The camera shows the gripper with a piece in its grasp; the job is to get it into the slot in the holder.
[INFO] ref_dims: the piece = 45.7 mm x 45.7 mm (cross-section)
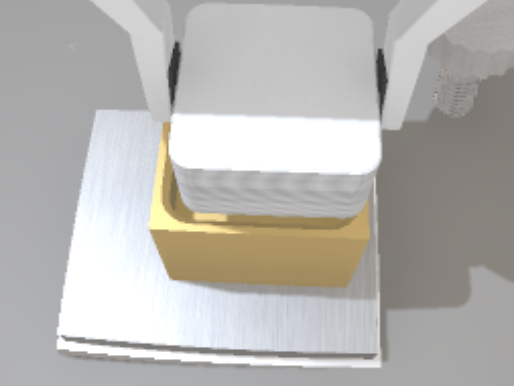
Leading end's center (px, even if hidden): (275, 134)
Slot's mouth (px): (263, 138)
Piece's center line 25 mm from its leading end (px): (277, 80)
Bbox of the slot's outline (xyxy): [165, 63, 353, 223]
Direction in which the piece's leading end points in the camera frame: [-0.02, 0.46, 0.89]
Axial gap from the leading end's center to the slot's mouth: 7 mm
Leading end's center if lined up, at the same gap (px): (264, 124)
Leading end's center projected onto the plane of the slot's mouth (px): (274, 148)
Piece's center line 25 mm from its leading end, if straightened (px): (278, 78)
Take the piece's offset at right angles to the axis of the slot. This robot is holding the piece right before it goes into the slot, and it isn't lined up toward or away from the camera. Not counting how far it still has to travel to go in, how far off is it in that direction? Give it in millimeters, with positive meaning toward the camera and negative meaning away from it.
+3 mm
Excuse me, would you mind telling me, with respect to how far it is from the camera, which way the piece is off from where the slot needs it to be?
Too near the camera
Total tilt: 1.1°
